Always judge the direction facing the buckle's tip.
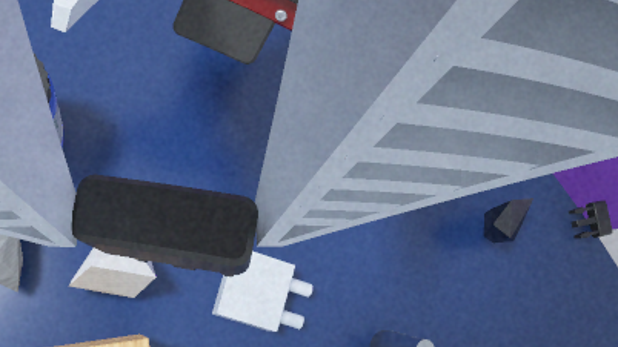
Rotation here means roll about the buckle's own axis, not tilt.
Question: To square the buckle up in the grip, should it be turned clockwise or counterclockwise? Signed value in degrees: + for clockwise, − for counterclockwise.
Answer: 10

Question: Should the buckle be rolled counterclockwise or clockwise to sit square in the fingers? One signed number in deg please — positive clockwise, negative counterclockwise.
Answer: 10
